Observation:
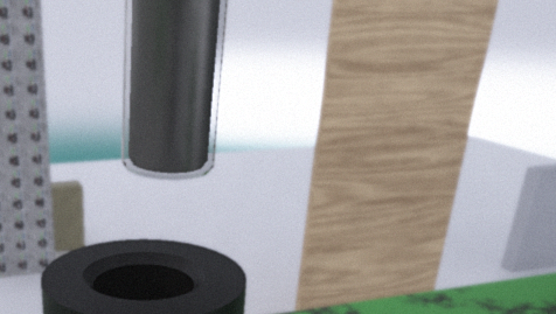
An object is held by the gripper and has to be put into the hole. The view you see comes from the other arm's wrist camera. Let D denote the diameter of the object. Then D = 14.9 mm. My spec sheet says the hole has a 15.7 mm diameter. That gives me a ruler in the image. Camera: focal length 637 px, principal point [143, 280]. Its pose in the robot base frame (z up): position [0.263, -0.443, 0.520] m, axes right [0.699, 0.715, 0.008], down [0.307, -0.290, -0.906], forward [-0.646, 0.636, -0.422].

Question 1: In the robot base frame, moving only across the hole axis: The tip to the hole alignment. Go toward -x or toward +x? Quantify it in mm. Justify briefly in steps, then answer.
Move to the right ≈ -3.6 mm, along [0.71, 0.70, 0.01]
Move away from the viewer ≈ -10.9 mm, along [-0.70, 0.71, -0.02]
x: -3.6 × 0.71 + -10.9 × -0.7 = 5.1 mm
So: +x, 5.1 mm
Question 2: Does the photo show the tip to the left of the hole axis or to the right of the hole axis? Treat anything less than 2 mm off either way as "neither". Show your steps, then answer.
Tip at [167, 168], hole at [143, 274]
Gap along the axis ≈ 13.9 mm
Pushed straight in, it lands at [166, 248]
Its miss has a component of 22.3 px to the right
Scale that way ≈ 6.16 px/mm
Offset = 22.3 / 6.16 = 3.6 mm
So: right
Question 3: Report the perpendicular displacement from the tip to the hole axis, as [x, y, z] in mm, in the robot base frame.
[5.1, -10.3, 0.2]
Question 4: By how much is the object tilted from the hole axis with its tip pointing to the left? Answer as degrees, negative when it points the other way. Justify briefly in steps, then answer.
Tip at [167, 168]
20 mm back along its center line: [174, 35]
If it were straight, that would be at [169, 35]
The difference has a component of 4.7 px to the right
At about 6.75 px/mm, that's 4.7 / 6.75 = 0.7 mm
Its tail end leans asin(0.7 / 20) = 2° that way, so its tip points to the left
So: 2
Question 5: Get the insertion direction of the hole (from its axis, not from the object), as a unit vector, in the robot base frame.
[0.02, -0.01, -1.00]
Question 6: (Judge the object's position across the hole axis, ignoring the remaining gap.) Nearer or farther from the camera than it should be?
farther
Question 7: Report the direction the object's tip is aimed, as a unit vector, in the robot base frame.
[-0.02, -0.01, -1.00]
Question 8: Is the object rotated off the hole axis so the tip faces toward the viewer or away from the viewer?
away
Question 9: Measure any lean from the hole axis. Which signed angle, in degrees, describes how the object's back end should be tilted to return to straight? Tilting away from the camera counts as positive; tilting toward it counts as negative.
+2°
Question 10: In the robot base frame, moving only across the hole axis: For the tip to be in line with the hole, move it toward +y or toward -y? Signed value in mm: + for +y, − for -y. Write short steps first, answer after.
Move to the right ≈ -3.6 mm, along [0.71, 0.70, 0.01]
Move away from the viewer ≈ -10.9 mm, along [-0.70, 0.71, -0.02]
y: -3.6 × 0.7 + -10.9 × 0.71 = -10.3 mm
So: -10.3
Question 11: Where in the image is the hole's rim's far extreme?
[144, 255]
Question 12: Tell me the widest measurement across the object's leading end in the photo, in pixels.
83 px
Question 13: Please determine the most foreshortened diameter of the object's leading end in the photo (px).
22 px
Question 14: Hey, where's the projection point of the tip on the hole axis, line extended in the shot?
[143, 186]
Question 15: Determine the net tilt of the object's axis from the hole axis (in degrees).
3°
